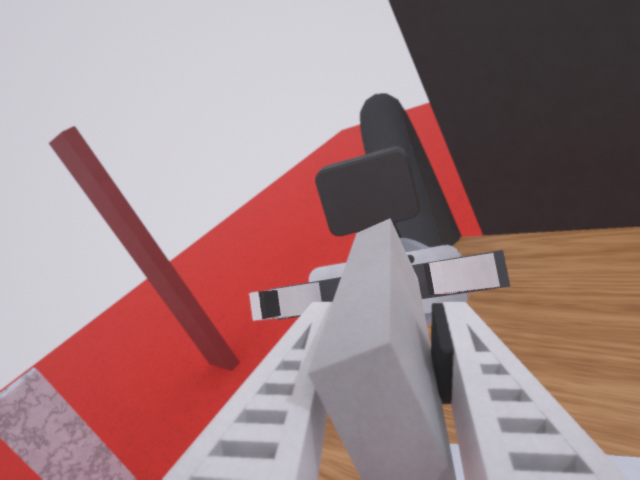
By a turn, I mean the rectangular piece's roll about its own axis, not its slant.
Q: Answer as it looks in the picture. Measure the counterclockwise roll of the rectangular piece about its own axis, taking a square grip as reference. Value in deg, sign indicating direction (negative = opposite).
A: 23
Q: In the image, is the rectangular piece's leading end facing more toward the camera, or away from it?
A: away
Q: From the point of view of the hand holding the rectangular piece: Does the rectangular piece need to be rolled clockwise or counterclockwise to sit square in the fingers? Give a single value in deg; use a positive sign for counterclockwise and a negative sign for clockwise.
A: -23
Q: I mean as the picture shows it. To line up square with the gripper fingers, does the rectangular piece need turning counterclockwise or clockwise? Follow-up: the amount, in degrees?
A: clockwise, 23°
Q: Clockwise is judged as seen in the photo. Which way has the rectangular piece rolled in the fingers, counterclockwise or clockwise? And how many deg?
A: counterclockwise, 23°
